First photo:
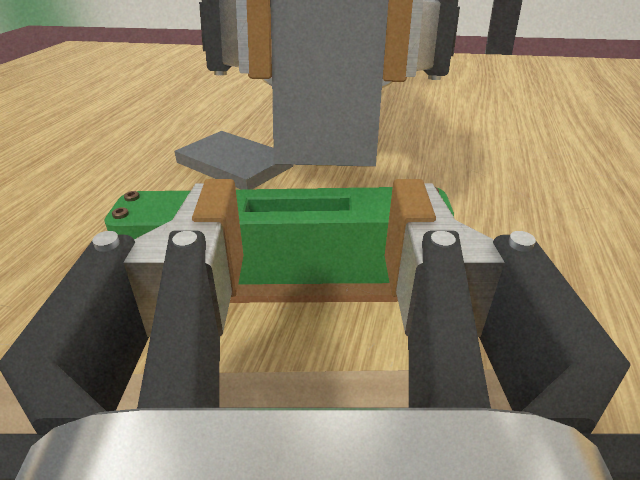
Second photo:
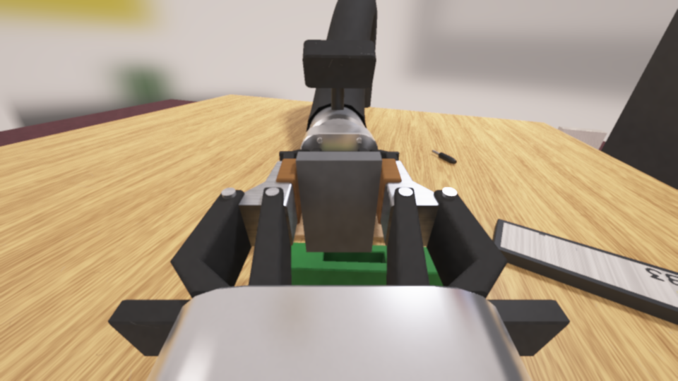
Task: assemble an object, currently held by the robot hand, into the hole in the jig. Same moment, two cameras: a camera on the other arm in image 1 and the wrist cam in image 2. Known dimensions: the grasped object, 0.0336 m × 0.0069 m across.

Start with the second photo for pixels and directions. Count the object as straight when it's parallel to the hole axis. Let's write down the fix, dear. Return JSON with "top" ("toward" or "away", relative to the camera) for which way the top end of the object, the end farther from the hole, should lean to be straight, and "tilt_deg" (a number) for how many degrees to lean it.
{"top": "away", "tilt_deg": 10}
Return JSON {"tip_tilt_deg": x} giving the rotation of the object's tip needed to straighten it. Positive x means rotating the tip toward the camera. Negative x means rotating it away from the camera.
{"tip_tilt_deg": 10}
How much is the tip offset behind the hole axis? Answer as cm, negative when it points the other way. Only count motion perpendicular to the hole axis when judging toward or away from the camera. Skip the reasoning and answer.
-0.76
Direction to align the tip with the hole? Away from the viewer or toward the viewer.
Away
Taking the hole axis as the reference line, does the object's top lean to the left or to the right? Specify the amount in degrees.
Left, 2°
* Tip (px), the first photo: [324, 162]
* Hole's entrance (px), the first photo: [297, 203]
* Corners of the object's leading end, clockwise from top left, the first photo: [275, 158], [374, 160], [375, 166], [273, 164]
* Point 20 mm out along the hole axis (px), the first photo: [294, 149]
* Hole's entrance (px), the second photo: [354, 256]
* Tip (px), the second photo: [338, 247]
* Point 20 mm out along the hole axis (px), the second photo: [357, 227]
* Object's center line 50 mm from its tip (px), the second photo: [338, 166]
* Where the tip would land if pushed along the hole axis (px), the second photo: [338, 264]
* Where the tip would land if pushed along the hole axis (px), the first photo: [325, 193]
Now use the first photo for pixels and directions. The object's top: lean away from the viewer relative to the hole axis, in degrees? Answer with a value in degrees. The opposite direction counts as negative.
9
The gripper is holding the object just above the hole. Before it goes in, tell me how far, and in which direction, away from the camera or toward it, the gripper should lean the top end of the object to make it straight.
9 degrees, toward the camera
